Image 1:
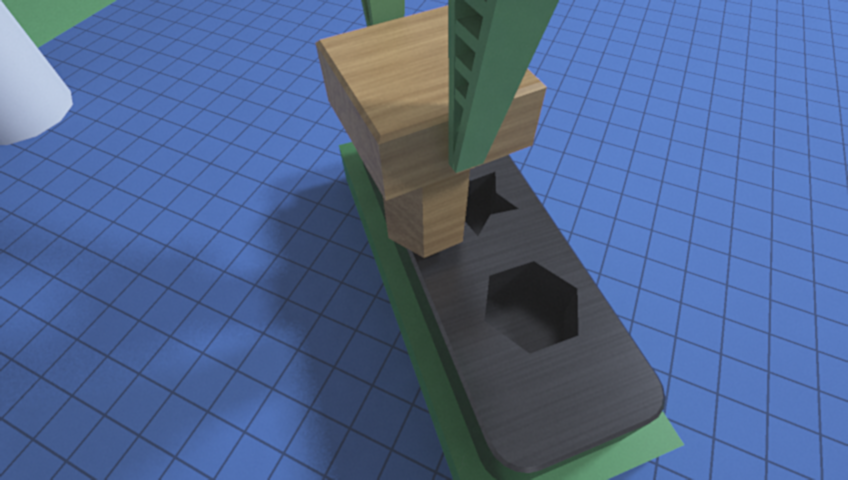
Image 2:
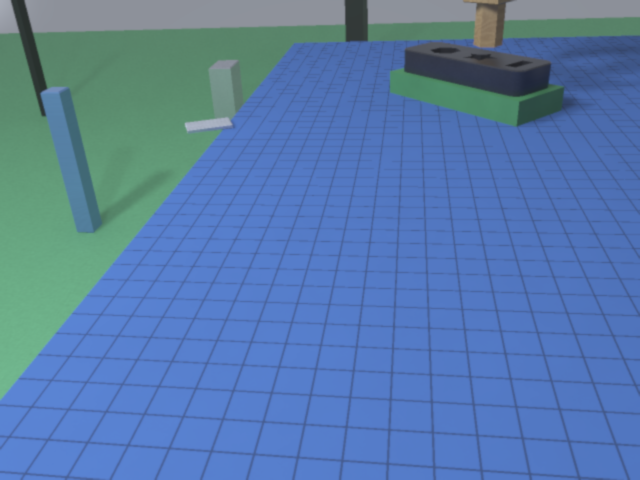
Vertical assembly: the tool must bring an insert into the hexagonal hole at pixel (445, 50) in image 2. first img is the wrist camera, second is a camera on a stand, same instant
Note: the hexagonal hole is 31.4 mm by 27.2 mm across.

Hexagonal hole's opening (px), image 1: [532, 304]
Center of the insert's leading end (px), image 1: [426, 222]
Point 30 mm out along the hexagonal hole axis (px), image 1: [554, 248]
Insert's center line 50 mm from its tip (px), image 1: [425, 92]
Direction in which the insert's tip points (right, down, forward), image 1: [0.01, 0.58, 0.82]
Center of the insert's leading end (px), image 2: [487, 44]
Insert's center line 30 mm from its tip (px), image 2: [490, 12]
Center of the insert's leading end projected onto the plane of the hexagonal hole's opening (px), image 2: [487, 51]
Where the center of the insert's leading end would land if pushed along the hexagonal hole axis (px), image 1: [427, 234]
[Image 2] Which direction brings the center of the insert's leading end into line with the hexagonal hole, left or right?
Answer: Left
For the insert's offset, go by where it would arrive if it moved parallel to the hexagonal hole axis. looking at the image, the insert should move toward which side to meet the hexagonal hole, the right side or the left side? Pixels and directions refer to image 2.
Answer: the left side
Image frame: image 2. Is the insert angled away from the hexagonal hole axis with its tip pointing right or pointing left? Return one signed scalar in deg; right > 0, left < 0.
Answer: 0
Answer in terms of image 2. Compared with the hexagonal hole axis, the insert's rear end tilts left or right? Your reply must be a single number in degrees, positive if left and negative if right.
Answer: 0
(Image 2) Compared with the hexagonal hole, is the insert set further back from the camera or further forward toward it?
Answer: Further forward
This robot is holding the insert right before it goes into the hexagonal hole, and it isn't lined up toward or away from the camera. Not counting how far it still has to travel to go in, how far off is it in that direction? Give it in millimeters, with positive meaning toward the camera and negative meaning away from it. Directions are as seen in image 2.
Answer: +7.1 mm
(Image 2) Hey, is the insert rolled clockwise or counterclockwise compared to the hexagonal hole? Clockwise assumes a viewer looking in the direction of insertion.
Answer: Counterclockwise
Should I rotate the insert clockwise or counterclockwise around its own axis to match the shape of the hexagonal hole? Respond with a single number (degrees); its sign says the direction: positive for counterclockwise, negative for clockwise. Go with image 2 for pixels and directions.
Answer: -6
